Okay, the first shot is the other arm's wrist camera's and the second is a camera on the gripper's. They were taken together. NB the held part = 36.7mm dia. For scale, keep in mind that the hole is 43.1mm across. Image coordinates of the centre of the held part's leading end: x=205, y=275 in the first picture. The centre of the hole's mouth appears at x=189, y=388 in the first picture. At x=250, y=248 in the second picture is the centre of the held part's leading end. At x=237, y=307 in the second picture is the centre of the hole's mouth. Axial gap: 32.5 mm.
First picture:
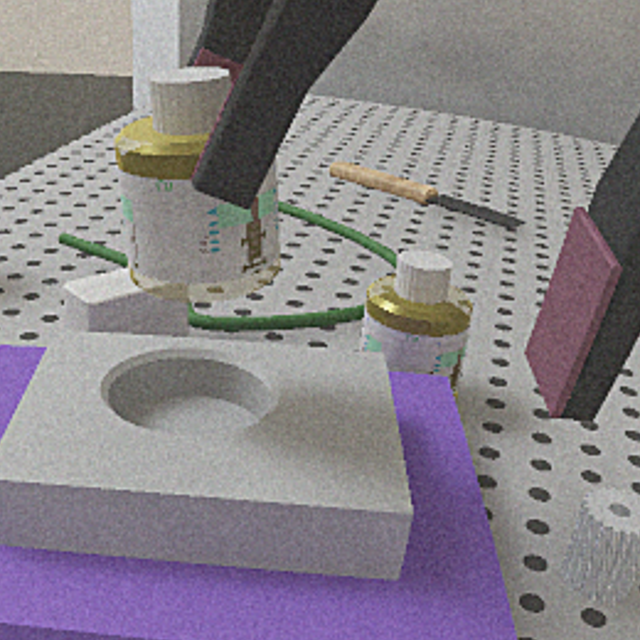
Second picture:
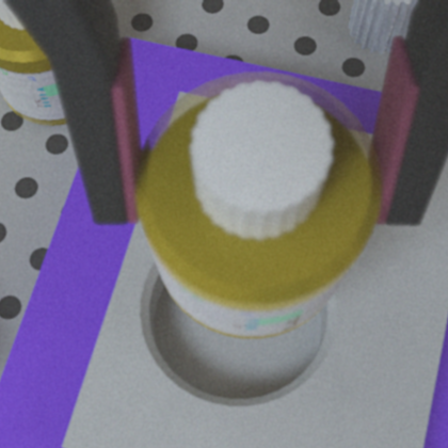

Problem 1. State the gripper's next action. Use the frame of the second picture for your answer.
Swing the held part's rear end 5° farther from the camera, pivoting on its lower end. Shift the held part 2.9 mm closer to the camera. Then push it straight in.
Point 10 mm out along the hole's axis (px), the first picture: x=190, y=354
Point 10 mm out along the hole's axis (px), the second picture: x=238, y=295
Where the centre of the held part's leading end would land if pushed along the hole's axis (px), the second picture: x=246, y=296
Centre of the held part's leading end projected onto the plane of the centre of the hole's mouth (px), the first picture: x=201, y=391
